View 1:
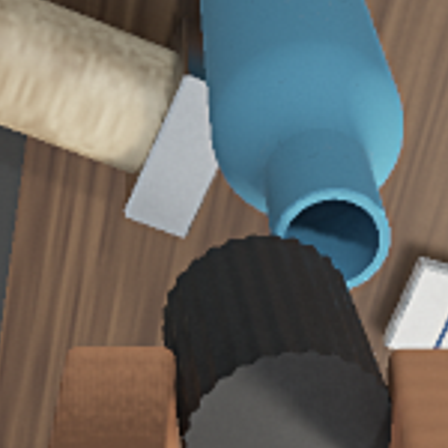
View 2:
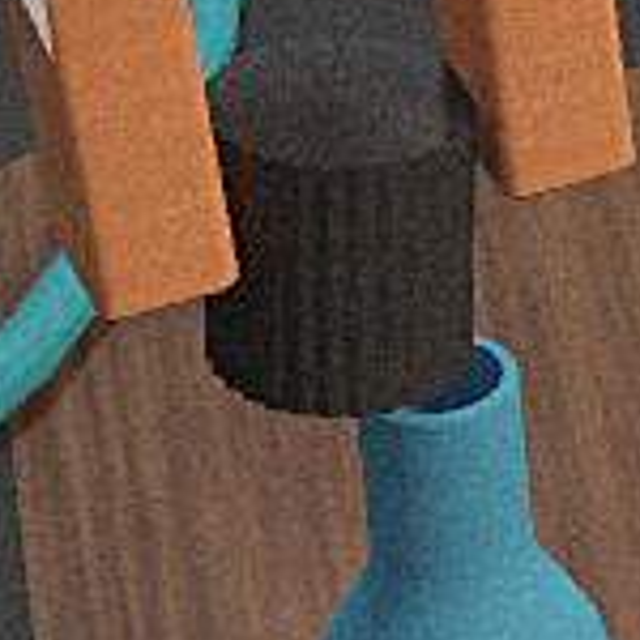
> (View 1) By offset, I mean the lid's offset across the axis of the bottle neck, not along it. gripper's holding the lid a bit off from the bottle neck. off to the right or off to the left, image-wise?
to the left
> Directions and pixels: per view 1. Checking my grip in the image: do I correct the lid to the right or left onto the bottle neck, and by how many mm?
Right, 7.8 mm
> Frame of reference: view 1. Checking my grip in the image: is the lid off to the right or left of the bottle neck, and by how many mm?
Left, 7.8 mm
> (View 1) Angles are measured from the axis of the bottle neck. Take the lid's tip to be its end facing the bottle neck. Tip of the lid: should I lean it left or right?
Right.
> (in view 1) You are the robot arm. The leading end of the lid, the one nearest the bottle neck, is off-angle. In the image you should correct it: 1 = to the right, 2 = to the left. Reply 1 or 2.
1
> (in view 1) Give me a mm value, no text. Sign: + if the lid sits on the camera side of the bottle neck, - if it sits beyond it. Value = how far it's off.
-2.5
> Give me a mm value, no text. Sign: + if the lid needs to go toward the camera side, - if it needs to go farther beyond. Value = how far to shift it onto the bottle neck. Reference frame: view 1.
2.5
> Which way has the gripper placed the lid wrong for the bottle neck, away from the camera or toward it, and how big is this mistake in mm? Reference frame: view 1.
Away from the camera, 2.5 mm.
